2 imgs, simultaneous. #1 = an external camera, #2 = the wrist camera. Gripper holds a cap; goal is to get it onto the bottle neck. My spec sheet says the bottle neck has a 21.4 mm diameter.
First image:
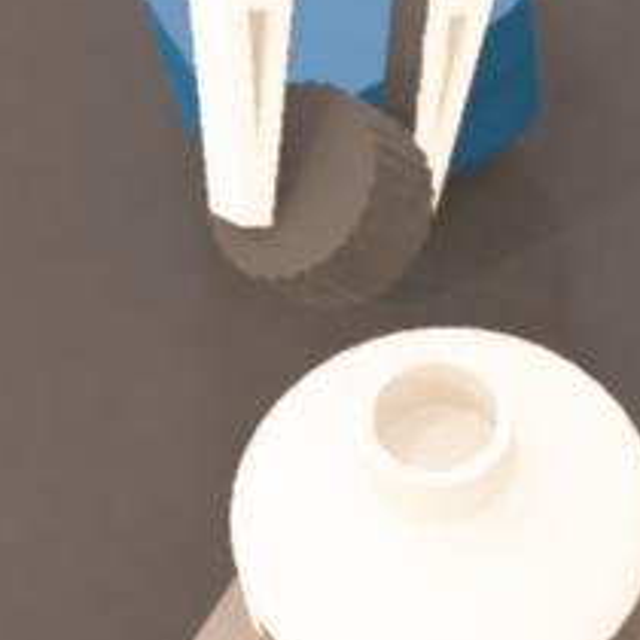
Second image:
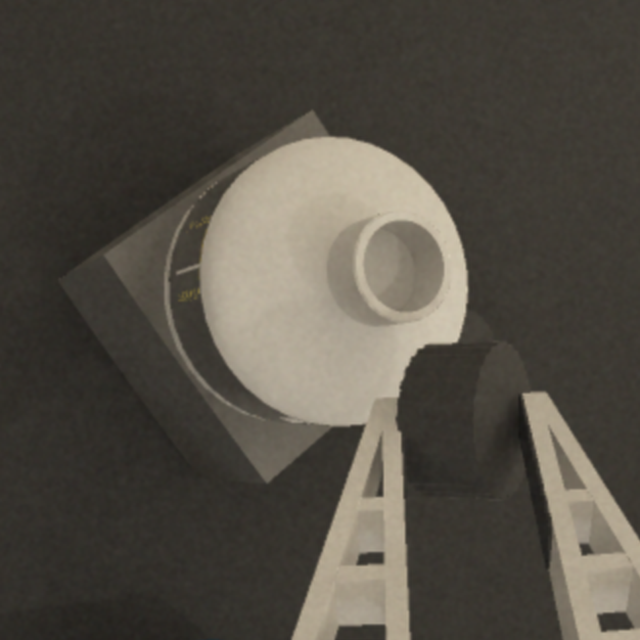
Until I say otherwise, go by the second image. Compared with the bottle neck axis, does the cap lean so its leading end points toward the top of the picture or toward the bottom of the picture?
Up

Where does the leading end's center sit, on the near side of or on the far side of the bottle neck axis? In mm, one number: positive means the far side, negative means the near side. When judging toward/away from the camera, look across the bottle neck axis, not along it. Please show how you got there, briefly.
The second image: leading end at [432, 420], bottle neck at [404, 265]
The first image: leading end at [351, 211], bottle neck at [435, 416]
Let g be the gap along the axis, d the offset away from the second image's camera, and s the offset downward in the second image
s ≈ 28.5 mm
In the second image it looks -1.3 mm out along the axis: 0.51 g + 0.85 d - 0.12 s = -1.3
In the first image it looks 28.7 mm out along the axis: 0.52 g - 0.35 d + 0.78 s = 28.7
Solving: g = 10.1 mm, d = -3.5 mm
Final answer: -3.5

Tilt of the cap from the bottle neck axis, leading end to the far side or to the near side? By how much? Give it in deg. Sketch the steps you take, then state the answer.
Leading end at [432, 420]
10 mm back along its center line: [484, 420]
If it were straight, that would be at [462, 421]
The difference has a component of 26.6 px to the far side
At about 4.93 px/mm, that's 26.6 / 4.93 = 5.4 mm
Its tail end leans asin(5.4 / 10) = 33° that way, so its leading end points to the near side
Final answer: Near side, 33°

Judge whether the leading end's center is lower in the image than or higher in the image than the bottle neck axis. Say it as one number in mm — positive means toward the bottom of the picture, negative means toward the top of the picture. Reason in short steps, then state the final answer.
Leading end at [432, 420], bottle neck at [404, 265]
Gap along the axis ≈ 10.1 mm
Pushed straight on, it lands at [403, 419]
Its miss has a component of 153.1 px toward the bottom of the picture
Scale that way ≈ 5.37 px/mm
Offset = 153.1 / 5.37 = 28.5 mm
Final answer: 28.5

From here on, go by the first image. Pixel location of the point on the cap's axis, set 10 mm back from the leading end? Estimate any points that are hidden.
[307, 188]

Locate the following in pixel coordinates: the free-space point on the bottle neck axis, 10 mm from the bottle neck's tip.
[431, 376]

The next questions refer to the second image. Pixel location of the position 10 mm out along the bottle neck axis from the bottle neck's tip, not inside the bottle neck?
[432, 259]

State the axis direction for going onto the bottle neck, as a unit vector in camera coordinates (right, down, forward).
[-0.50, 0.18, 0.85]

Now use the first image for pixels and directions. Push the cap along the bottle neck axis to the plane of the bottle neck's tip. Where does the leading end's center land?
[357, 254]

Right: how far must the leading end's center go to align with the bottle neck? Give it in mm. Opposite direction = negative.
7.9

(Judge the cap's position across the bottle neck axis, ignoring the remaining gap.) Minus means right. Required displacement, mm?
-7.9 mm
